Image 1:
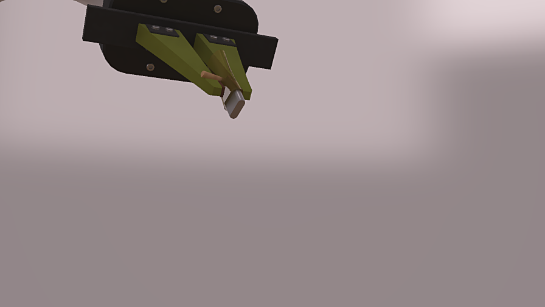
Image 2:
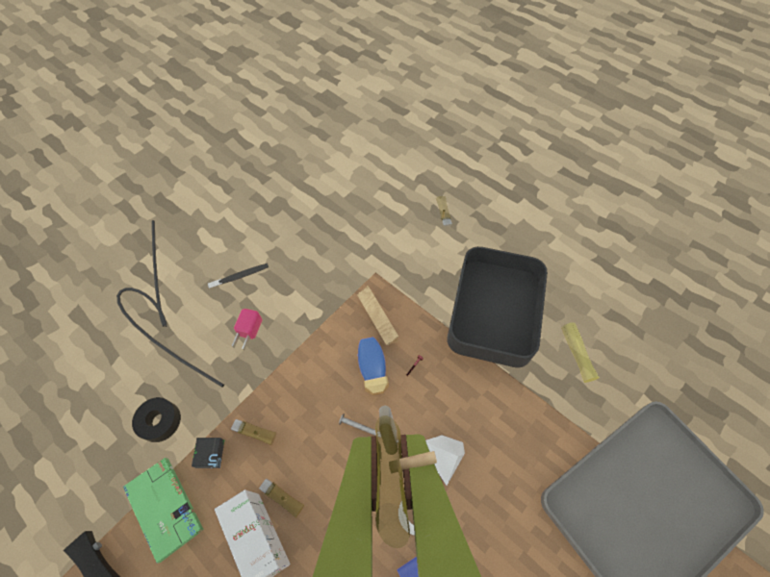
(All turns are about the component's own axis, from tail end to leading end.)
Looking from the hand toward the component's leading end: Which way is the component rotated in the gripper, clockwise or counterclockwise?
Counterclockwise
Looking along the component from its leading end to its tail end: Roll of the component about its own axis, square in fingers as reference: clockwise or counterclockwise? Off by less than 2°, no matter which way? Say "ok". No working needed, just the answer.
Clockwise
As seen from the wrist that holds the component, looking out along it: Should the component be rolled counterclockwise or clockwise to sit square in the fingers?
Clockwise
